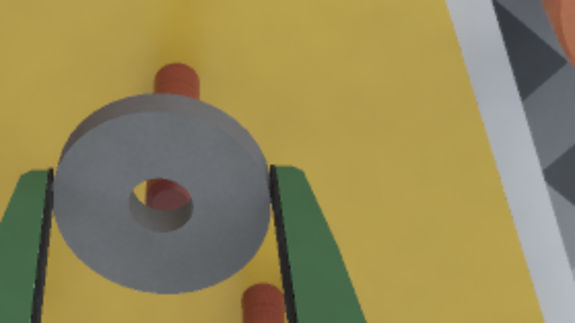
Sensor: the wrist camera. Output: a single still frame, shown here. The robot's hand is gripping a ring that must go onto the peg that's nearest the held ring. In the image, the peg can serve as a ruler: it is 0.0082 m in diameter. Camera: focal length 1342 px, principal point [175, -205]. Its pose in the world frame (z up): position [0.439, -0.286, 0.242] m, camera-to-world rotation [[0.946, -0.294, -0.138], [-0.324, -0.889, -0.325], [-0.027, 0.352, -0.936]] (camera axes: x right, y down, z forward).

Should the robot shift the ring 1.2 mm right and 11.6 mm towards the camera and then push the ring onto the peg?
No. That move goes the wrong way. Swing the ring's back end 3 degrees right, pivoting on its leading end. Move the ring 1.2 mm right and 11.6 mm away from the camera. Then slide it straight on.
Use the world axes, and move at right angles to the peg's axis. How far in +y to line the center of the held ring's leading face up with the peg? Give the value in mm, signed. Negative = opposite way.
-11.2
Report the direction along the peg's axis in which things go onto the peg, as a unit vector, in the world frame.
[0.00, 0.00, -1.00]
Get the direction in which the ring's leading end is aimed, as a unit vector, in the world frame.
[0.04, -0.02, -1.00]
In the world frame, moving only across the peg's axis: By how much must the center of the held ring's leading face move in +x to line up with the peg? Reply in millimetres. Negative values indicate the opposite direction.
-3.1
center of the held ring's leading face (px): [163, 184]
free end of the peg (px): [170, 205]
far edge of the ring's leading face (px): [159, 270]
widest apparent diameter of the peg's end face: 38 px
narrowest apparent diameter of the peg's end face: 31 px
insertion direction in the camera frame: [0.03, -0.35, 0.94]
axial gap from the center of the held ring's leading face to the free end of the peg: 10.3 mm
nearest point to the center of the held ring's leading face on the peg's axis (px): [168, 249]
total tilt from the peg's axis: 3 degrees
